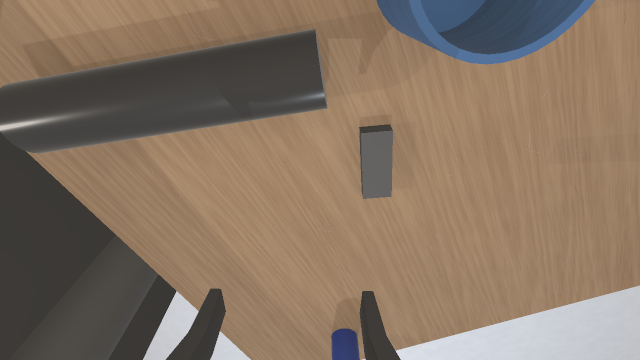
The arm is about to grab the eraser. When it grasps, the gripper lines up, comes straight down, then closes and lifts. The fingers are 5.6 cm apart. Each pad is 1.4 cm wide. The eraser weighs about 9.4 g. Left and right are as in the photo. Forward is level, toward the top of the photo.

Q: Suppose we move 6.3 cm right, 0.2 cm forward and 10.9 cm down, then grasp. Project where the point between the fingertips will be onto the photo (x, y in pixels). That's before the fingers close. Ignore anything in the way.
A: (394, 169)

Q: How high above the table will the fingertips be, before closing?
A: 0.6 cm

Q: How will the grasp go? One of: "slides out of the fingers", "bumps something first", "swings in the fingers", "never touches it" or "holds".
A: holds
